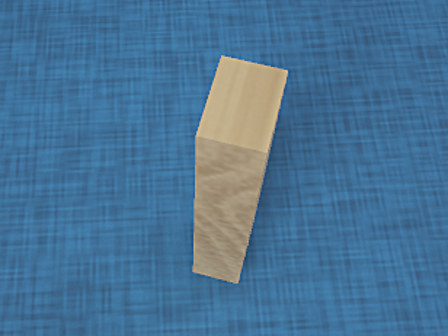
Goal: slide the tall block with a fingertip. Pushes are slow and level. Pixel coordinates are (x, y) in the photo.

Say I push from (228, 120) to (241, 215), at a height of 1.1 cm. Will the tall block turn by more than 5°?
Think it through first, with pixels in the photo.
In the photo, it goes mostly down.
The center of mass is at (231, 191). Projected to the push's height, it's at (225, 235).
The push's line passes right of the center of mass.
Pushing down, right of the center of mass, turns it clockwise.
Answer: Yes.
